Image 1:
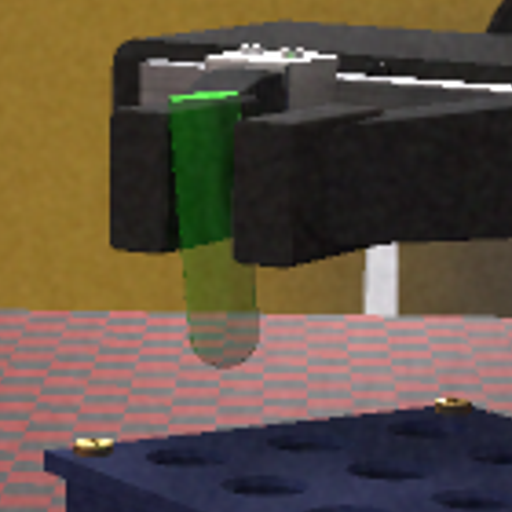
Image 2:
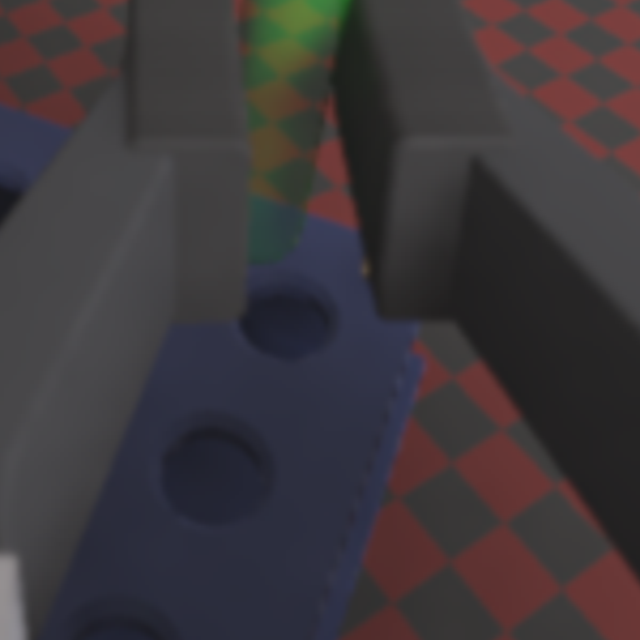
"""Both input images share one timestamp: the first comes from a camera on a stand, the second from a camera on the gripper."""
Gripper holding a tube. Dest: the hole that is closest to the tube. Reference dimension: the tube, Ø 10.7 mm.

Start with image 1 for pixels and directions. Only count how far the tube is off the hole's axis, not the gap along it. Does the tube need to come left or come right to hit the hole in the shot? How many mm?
Left, 5.5 mm
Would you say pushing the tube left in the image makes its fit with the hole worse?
No
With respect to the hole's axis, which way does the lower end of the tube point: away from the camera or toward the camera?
Toward
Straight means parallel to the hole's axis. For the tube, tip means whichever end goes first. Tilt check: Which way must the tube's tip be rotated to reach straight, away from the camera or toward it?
The tip must be rotated 2° away from the camera.
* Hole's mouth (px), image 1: (189, 457)
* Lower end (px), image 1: (226, 366)
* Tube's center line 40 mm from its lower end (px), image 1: (204, 105)
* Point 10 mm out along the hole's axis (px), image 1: (190, 392)
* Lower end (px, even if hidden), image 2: (250, 249)
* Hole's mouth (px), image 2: (283, 313)
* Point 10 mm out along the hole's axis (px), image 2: (287, 254)
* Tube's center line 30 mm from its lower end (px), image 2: (288, 37)
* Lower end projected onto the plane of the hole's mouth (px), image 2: (247, 333)
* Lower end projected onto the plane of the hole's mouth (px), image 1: (225, 458)
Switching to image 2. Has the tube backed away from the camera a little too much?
No
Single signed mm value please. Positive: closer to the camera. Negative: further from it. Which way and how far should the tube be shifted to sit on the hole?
-3.5
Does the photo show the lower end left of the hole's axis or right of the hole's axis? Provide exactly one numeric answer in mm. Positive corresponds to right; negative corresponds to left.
-4.3
